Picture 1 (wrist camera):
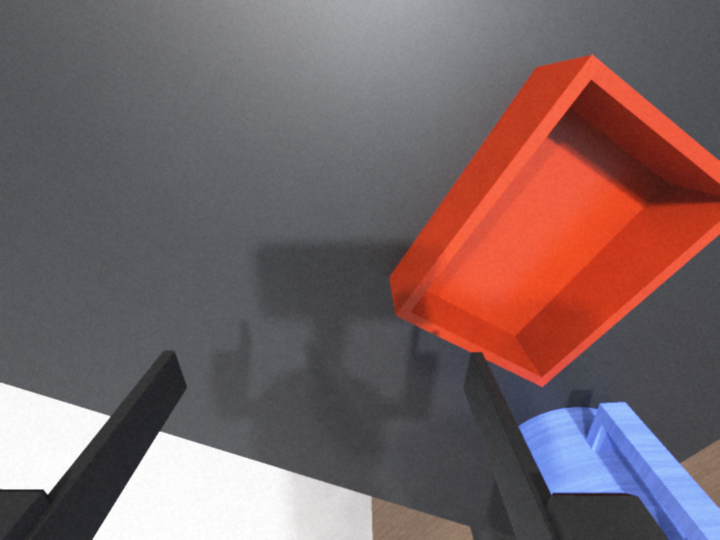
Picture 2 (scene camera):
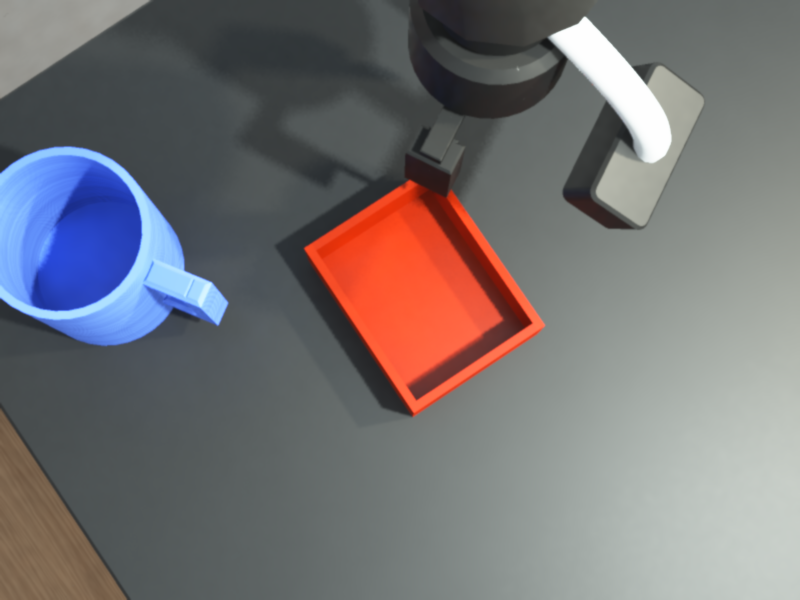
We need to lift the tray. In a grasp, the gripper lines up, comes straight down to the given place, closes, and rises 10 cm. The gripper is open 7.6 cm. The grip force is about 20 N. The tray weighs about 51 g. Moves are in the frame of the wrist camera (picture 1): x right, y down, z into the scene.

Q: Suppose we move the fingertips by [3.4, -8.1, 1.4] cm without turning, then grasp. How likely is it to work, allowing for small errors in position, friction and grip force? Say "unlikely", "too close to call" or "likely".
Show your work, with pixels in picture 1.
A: Open fingertips: [317, 97] and [560, 97]
Their height above the table: 1.5 cm
Way in: a finger hits the tray at [599, 69].
Answer: unlikely
